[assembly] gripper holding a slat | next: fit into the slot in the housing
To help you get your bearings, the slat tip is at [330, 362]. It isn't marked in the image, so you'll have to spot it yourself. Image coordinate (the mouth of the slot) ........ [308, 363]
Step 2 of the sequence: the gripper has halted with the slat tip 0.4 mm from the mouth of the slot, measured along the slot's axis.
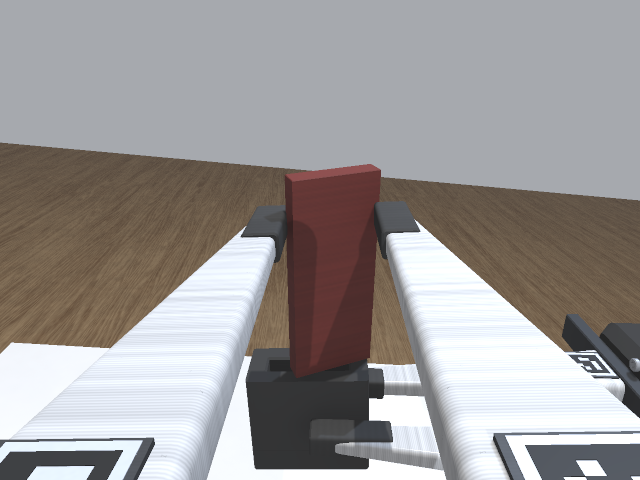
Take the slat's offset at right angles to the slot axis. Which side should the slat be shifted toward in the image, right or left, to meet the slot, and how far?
Left, 7.6 mm

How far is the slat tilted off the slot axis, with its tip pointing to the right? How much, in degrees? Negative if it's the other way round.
-2.0

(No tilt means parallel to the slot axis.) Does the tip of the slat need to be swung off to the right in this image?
Yes.

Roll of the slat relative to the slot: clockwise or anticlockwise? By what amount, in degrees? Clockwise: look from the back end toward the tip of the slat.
anticlockwise, 24.1°

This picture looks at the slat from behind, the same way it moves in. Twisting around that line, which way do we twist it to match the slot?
Clockwise.

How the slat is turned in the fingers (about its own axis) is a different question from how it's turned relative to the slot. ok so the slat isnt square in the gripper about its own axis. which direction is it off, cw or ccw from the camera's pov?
ccw

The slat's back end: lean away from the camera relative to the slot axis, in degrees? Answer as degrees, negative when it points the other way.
-5.3

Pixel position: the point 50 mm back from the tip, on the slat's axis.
[332, 230]

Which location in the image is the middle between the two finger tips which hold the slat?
[331, 216]

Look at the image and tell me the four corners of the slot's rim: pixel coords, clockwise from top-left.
[269, 358], [348, 357], [349, 369], [266, 370]

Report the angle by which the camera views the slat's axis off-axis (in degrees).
50.1°

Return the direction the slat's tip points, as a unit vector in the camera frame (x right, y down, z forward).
[0.00, 0.90, 0.44]

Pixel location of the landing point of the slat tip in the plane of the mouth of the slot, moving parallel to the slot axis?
[330, 363]
